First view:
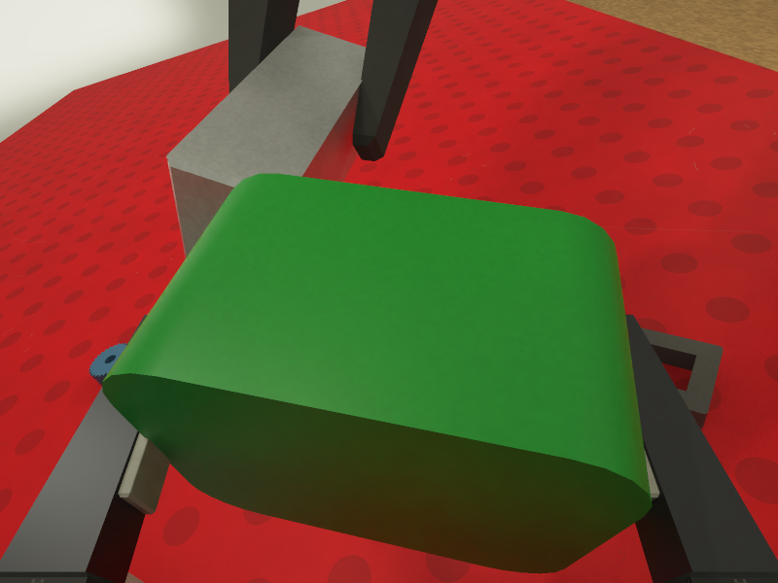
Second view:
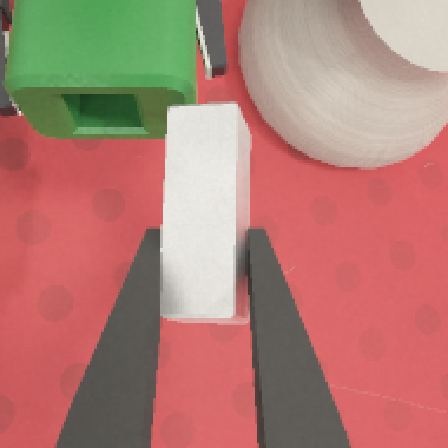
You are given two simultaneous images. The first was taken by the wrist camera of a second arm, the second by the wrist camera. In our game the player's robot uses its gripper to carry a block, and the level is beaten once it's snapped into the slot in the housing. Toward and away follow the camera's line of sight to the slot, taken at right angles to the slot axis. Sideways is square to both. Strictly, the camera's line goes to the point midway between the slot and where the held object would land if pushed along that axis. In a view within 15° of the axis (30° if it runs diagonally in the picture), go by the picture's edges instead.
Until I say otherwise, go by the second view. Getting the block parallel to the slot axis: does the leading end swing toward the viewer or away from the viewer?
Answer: Away
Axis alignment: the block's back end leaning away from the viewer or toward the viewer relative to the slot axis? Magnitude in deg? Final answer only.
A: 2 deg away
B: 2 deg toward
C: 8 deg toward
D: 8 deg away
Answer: A
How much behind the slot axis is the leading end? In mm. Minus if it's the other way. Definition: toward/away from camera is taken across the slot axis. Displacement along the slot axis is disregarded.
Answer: -6.4
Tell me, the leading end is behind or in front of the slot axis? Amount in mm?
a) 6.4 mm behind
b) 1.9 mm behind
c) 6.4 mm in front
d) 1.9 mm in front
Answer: c
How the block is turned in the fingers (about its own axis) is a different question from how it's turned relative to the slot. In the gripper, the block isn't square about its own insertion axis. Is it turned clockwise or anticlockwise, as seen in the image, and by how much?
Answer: anticlockwise, 12°
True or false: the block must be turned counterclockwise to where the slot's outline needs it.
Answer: False
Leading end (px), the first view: (229, 238)
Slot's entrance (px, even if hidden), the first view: (416, 292)
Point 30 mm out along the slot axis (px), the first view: (442, 176)
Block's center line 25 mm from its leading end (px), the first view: (287, 154)
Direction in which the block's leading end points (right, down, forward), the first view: [-0.23, 0.72, -0.65]
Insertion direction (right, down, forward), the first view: [-0.21, 0.75, -0.63]
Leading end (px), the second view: (211, 118)
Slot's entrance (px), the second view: (103, 116)
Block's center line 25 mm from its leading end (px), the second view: (209, 206)
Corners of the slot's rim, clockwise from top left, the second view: (58, 97), (133, 97), (142, 132), (77, 132)
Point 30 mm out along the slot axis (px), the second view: (96, 219)
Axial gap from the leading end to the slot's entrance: 2.1 mm
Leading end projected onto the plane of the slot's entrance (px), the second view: (211, 111)
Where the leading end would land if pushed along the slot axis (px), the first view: (223, 247)
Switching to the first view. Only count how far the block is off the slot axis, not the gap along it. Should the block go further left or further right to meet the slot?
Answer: right
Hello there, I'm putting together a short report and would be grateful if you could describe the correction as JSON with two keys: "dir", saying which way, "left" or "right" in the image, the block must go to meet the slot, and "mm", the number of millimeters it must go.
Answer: {"dir": "right", "mm": 29.9}
